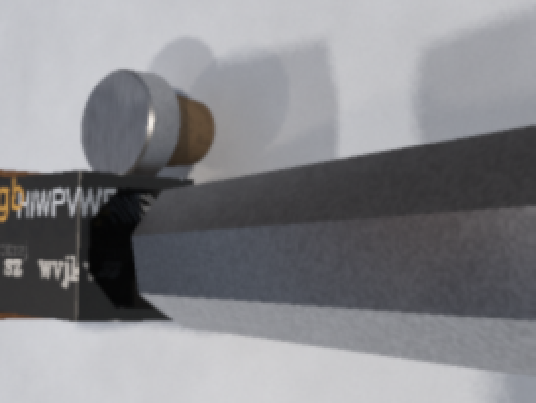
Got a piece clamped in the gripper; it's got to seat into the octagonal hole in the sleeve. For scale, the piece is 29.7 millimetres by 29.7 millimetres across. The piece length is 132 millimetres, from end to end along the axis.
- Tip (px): (198, 254)
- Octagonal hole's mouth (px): (137, 248)
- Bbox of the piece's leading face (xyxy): [132, 183, 262, 326]
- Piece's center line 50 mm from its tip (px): (361, 251)
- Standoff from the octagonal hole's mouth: 28.3 mm
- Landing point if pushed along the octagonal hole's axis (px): (114, 252)
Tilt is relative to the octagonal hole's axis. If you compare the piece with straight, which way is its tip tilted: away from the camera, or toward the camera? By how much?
Away from the camera, 14.4 degrees
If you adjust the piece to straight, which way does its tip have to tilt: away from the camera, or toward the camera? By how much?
Toward the camera, 14.4 degrees
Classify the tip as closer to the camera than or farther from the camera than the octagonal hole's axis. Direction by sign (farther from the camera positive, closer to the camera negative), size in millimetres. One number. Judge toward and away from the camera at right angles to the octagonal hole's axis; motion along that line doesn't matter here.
-7.3
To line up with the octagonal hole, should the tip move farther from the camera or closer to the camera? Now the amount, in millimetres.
Farther, 7.3 mm
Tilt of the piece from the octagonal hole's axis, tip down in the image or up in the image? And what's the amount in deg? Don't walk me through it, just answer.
Down, 1.7 deg
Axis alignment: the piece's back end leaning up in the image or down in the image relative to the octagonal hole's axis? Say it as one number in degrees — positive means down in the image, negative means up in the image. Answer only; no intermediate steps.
-1.7
